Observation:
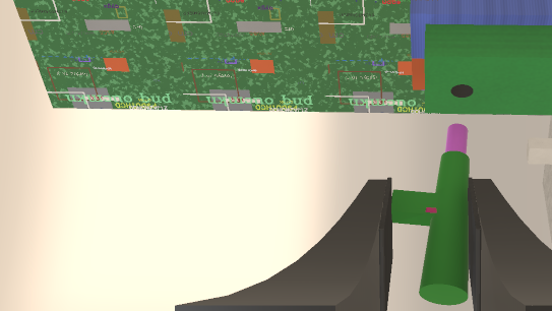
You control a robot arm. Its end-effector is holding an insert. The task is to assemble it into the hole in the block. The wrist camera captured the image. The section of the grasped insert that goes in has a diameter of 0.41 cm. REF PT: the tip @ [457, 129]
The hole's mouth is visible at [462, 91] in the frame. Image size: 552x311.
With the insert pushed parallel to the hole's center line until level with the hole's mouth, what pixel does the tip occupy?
[457, 98]

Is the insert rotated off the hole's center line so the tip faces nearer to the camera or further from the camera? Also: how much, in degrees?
3° further

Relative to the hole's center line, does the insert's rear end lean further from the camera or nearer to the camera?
nearer

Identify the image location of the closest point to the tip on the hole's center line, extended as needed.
[462, 122]

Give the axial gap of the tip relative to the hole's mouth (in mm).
7

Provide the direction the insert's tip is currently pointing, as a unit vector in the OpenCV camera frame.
[0.10, -0.73, 0.67]

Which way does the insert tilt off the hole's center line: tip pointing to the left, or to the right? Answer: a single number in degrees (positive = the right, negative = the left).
4

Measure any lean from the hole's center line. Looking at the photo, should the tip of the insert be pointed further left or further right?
It should be pointed further left.

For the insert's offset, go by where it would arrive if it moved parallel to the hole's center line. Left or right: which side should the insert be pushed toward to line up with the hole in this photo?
right

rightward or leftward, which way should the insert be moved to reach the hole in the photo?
rightward

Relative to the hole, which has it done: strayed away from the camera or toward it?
away

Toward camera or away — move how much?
3 mm toward the camera.

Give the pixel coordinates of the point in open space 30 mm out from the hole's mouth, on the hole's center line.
[464, 230]

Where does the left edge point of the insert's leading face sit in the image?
[447, 128]

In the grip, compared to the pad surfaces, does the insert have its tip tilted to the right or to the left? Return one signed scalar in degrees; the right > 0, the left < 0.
6

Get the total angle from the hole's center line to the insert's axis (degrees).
5
